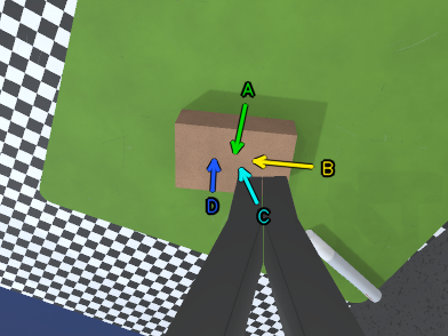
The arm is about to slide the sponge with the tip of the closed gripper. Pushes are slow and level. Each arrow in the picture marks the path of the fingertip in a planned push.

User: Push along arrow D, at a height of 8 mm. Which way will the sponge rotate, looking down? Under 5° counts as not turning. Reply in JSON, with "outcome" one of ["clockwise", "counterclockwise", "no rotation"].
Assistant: {"outcome": "clockwise"}
